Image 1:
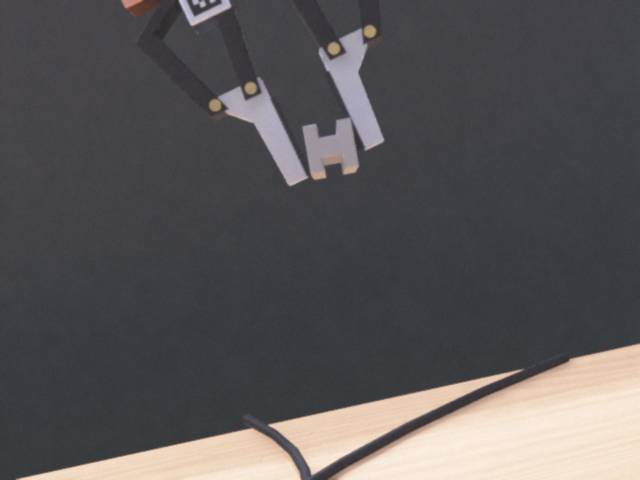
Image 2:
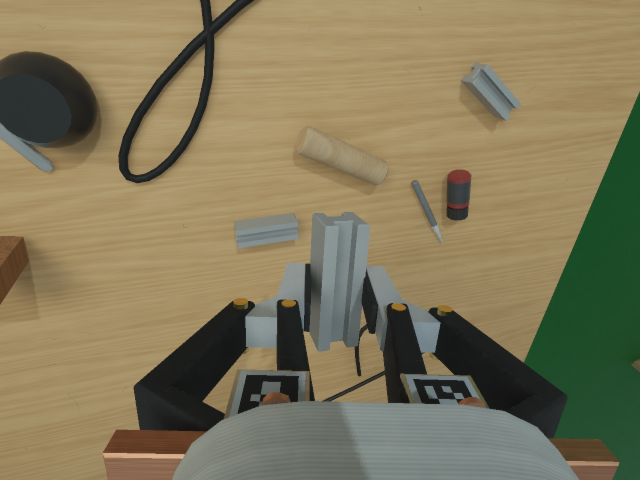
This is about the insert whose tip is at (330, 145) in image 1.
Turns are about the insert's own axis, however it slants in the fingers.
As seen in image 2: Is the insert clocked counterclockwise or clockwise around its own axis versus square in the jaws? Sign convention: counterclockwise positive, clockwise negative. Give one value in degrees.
15

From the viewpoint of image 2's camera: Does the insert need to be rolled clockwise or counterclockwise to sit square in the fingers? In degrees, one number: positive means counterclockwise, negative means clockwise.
-15

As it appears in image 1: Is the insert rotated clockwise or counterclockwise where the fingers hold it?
Clockwise

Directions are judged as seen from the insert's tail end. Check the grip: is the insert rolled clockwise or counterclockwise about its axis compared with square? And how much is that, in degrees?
Counterclockwise, 15°
